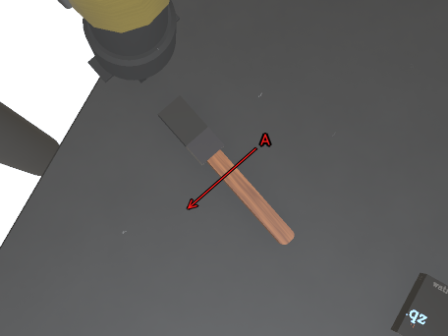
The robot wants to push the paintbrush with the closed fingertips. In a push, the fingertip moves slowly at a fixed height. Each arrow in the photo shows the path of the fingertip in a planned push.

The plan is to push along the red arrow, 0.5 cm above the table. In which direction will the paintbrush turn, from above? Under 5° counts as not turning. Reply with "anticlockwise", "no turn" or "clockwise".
clockwise
